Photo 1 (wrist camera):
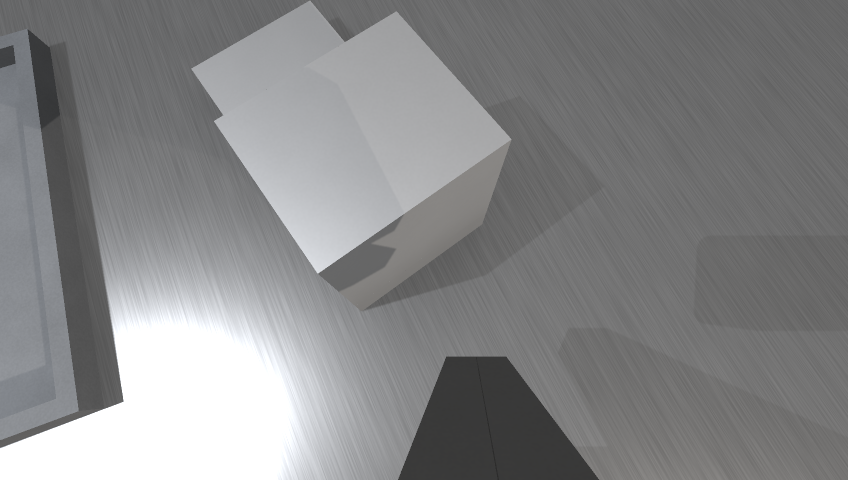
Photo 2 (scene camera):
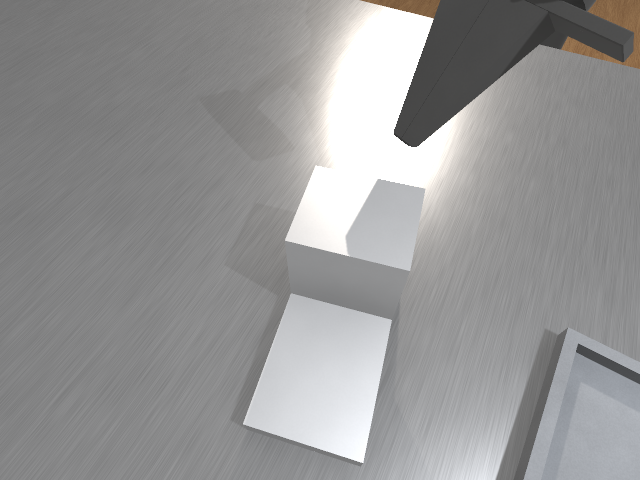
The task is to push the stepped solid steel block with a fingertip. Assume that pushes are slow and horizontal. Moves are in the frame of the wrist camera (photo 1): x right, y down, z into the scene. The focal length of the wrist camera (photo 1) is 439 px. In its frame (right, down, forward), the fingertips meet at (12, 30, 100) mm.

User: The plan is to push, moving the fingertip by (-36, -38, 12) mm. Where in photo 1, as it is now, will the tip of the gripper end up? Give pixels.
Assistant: (327, 205)

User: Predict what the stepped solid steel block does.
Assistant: It slides, and turns clockwise by about 15° (seen from above).

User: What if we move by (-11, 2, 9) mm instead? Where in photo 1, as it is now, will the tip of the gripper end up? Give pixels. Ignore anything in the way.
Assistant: (427, 366)

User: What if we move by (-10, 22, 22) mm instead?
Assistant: (428, 427)

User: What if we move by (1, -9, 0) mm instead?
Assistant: (481, 331)
